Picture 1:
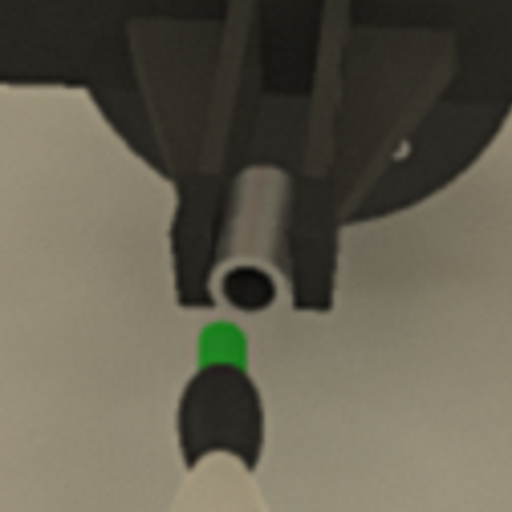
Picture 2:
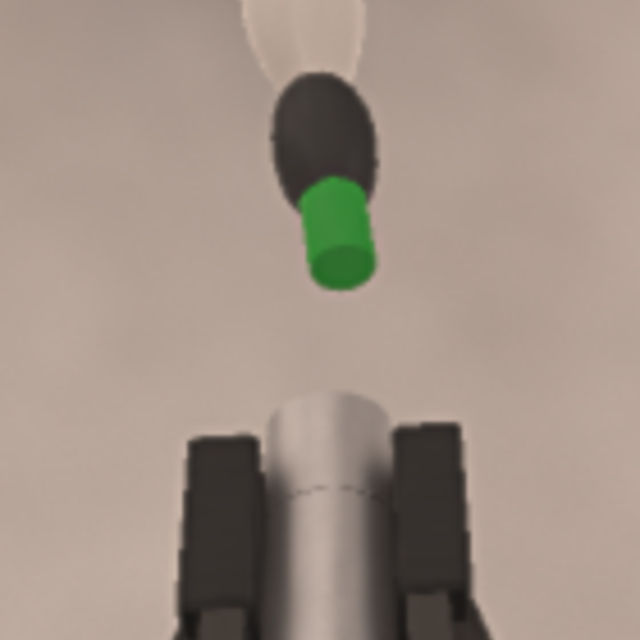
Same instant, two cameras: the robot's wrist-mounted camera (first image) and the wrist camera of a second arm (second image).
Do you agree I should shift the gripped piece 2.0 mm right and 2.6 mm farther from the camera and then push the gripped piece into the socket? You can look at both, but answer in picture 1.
Not yet. Swing the gripped piece's rear end 6° left, pivoting on its tip. Then make that move, and slide it straight in.

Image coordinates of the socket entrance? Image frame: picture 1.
(248, 289)

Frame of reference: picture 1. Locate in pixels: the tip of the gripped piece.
(222, 339)

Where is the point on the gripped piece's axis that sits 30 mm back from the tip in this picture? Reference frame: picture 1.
(219, 500)

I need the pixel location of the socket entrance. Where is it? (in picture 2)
(329, 431)

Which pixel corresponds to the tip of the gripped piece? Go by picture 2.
(343, 268)

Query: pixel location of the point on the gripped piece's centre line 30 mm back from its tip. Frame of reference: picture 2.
(311, 64)

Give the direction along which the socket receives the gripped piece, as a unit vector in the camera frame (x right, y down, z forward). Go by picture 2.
[0.12, 0.67, -0.73]

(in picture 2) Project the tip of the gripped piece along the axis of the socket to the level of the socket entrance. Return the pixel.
(345, 407)

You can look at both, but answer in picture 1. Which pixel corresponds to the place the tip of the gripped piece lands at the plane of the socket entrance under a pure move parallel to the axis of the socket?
(236, 269)

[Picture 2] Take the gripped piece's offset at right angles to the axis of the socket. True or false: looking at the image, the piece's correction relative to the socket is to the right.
False

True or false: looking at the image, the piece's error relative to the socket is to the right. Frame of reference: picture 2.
True
